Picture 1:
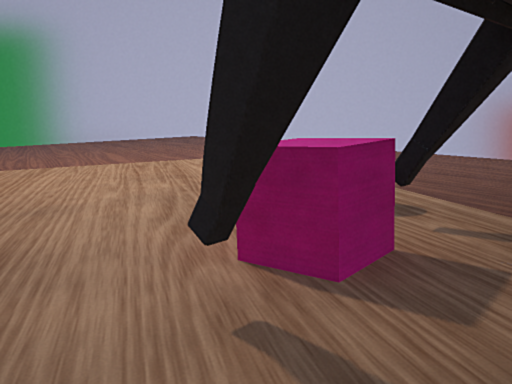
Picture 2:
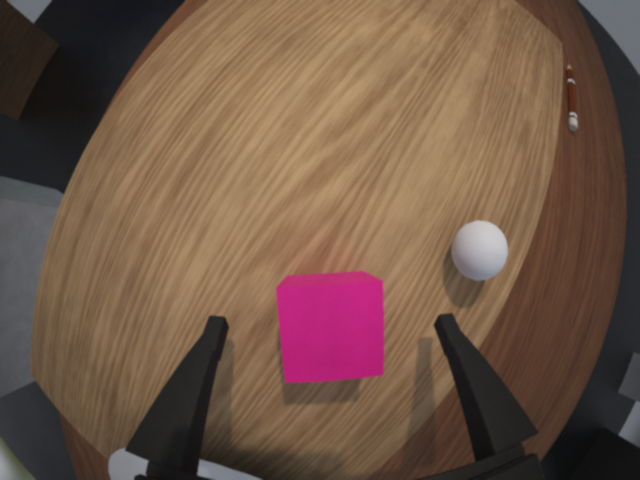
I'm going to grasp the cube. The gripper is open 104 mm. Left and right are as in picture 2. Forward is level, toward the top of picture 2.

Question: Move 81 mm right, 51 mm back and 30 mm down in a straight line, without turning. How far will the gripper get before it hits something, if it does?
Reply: About 37 mm
